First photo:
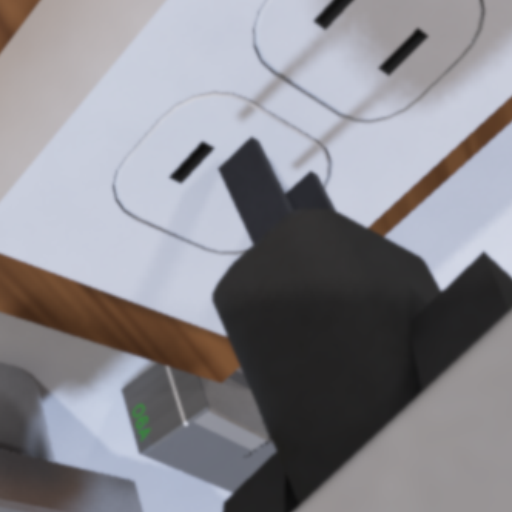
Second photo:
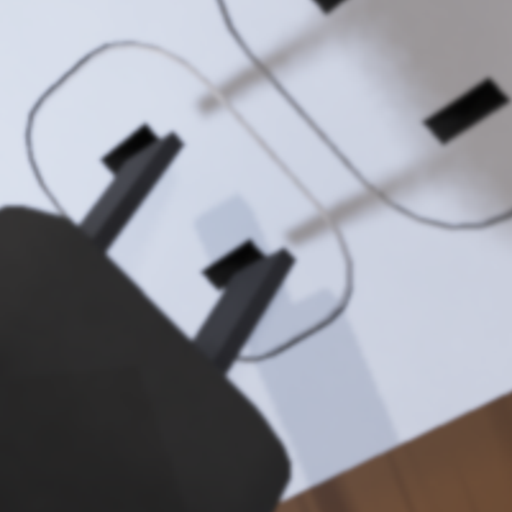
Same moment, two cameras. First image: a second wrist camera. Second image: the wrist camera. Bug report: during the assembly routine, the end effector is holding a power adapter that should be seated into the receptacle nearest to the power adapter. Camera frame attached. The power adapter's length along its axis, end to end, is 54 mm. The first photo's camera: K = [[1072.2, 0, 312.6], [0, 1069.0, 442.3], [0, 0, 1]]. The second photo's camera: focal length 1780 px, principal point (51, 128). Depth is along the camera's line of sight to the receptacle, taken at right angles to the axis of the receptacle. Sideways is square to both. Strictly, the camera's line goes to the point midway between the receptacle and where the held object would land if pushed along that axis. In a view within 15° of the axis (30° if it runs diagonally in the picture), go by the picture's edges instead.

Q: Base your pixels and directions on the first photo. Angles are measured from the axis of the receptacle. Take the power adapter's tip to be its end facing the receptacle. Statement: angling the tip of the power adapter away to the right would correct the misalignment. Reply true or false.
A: true
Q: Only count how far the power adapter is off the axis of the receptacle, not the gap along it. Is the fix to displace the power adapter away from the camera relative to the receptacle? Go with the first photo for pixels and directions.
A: Yes
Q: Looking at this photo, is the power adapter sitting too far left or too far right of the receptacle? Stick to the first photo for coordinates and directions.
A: It's sitting too far right.
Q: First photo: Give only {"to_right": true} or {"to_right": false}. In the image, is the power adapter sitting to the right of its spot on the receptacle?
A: {"to_right": true}
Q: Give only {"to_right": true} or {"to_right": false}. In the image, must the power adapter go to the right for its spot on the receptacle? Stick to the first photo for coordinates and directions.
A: {"to_right": false}
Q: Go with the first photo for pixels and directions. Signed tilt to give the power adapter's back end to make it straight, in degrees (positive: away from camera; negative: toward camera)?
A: -5°
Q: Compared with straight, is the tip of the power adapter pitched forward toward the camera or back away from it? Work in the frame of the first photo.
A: The tip is pitched forward toward the camera.
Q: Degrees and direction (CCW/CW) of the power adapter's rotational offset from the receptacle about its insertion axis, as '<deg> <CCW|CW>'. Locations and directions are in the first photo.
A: 3 CW
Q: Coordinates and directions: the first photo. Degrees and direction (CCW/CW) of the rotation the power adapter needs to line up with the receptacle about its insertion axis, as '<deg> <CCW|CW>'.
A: 3 CCW
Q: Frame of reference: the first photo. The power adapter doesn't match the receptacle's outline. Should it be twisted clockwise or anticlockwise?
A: anticlockwise
